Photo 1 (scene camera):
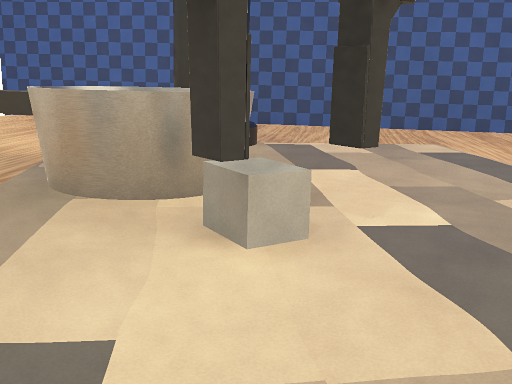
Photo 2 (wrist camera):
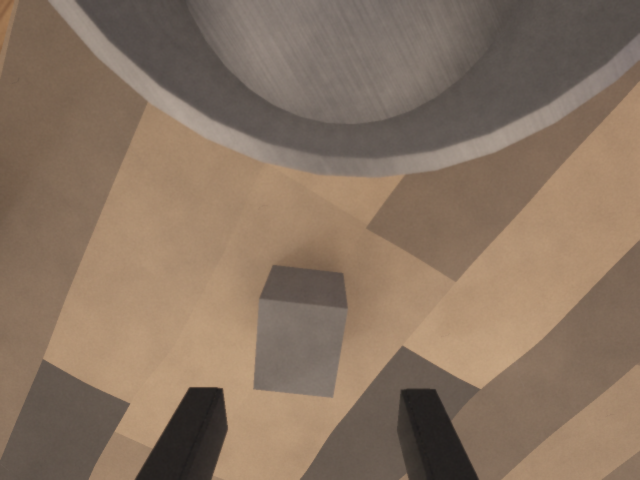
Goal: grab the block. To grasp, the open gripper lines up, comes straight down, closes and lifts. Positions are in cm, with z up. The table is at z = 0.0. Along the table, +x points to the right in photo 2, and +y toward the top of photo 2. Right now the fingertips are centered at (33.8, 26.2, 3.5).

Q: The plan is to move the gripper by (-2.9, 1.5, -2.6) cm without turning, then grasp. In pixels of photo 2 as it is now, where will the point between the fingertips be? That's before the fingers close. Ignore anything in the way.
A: (239, 322)

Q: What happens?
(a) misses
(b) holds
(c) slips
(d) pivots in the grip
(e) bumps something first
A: e

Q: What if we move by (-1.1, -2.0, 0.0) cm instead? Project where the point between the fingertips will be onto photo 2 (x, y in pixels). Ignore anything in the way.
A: (280, 452)
